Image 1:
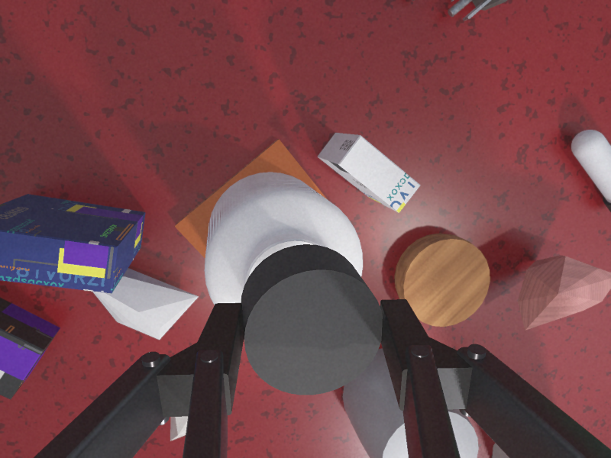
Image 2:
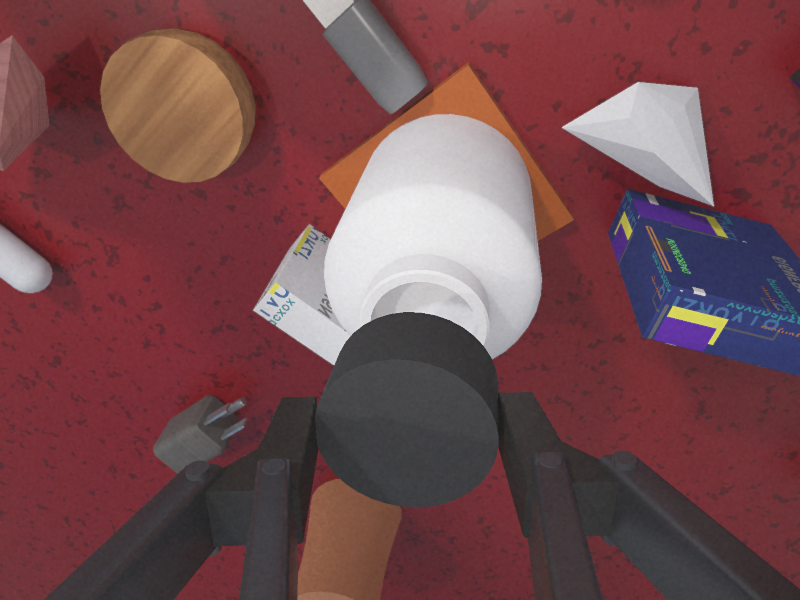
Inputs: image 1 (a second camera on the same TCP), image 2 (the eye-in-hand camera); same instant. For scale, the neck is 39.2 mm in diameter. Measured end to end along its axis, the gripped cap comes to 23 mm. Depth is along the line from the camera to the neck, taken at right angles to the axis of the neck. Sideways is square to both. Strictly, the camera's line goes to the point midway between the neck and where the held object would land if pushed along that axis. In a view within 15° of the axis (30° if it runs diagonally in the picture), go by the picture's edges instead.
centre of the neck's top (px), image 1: [294, 286]
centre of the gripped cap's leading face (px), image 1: [303, 302]
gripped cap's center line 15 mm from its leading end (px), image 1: [311, 323]
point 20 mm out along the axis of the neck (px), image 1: [302, 304]
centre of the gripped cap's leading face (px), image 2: [415, 383]
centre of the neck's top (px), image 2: [423, 328]
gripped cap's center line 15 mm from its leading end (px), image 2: [408, 418]
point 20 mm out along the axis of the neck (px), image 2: [416, 370]
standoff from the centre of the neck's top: 23.2 mm
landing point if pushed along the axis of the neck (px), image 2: [423, 333]
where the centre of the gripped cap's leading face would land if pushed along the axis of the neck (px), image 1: [293, 281]
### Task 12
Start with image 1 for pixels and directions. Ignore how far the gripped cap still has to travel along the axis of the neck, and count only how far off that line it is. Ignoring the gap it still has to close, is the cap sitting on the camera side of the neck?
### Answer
Yes
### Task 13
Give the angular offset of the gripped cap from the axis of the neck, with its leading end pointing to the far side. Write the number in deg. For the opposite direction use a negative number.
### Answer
-5
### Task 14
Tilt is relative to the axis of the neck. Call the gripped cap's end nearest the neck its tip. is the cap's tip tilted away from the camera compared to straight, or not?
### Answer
no
